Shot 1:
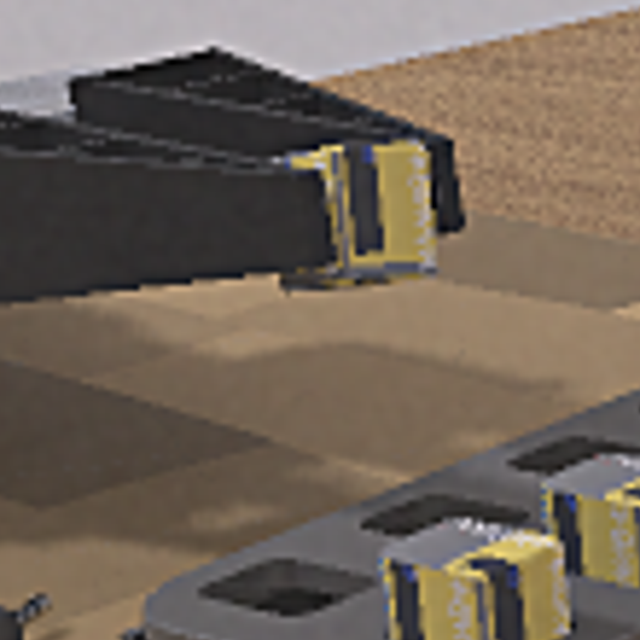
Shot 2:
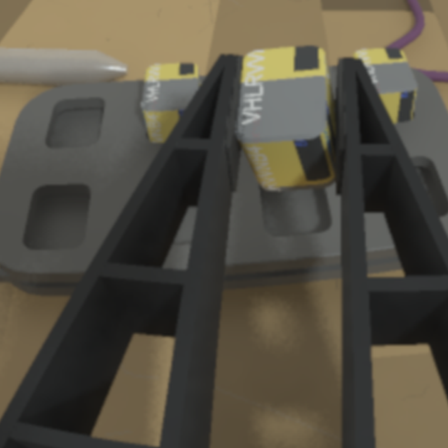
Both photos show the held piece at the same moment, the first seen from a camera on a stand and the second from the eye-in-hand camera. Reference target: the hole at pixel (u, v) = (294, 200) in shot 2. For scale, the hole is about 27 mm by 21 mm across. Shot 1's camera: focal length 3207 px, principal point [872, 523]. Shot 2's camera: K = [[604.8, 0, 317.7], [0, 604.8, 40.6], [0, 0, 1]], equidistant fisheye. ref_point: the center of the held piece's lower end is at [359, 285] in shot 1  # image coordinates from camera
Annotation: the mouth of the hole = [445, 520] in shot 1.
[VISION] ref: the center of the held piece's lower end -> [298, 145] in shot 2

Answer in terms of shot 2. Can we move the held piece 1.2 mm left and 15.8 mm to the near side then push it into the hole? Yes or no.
No. That move goes the wrong way. Tilt the held piece's upper end 9.8 deg right and 12.5 deg to the far side, pivoting on its leading end. Twist it 9.1 deg counterclockwise, as seen from its upper end. Shift the held piece 1.2 mm left and 15.8 mm to the far side. Then push it straight in.

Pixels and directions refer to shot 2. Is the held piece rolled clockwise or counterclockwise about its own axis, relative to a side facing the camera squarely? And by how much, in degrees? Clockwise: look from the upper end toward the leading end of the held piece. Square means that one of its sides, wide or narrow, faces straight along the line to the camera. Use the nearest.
clockwise, 15.8 deg
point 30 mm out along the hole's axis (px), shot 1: [427, 358]
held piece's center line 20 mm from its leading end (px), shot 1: [348, 172]
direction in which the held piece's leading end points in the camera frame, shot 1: [0.09, 0.99, 0.06]
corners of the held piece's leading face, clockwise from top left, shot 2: [265, 109], [333, 103], [336, 185], [261, 190]
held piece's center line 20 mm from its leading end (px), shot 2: [283, 99]
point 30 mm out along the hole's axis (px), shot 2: [294, 133]
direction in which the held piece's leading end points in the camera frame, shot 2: [0.14, 0.66, 0.74]
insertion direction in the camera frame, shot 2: [-0.02, 0.81, 0.58]
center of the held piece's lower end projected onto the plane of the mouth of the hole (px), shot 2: [298, 241]
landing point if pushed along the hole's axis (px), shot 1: [384, 505]

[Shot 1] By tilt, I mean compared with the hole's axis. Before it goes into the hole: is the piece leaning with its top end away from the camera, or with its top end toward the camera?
away

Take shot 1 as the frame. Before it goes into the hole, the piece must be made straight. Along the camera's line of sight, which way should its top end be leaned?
Toward the camera
